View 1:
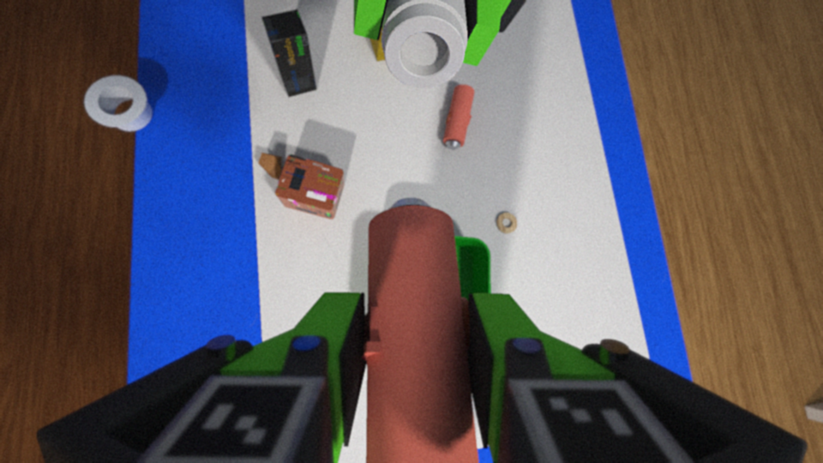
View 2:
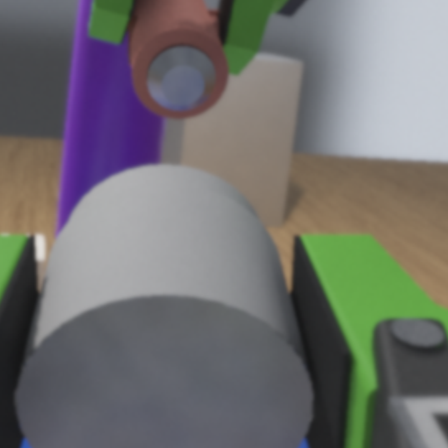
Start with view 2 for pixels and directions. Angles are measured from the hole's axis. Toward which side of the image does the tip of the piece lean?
Right
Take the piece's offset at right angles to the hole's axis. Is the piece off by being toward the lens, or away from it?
Away from the lens, 1.4 mm.
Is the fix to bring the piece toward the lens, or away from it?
Toward the lens, 1.4 mm.
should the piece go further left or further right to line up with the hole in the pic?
further left
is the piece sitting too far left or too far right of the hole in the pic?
too far right
